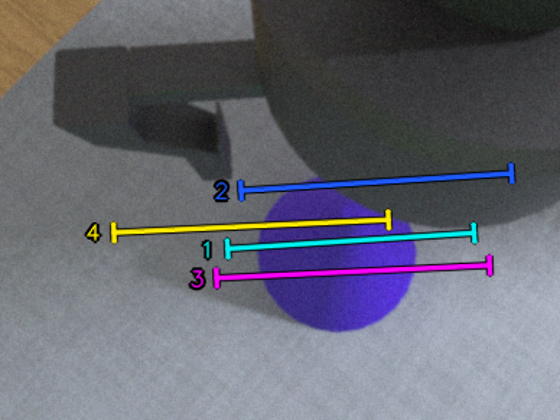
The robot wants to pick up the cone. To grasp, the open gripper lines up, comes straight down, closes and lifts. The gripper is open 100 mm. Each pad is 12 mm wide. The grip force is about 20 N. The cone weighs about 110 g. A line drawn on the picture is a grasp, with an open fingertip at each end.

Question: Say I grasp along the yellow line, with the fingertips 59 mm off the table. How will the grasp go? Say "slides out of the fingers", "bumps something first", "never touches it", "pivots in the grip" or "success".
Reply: success
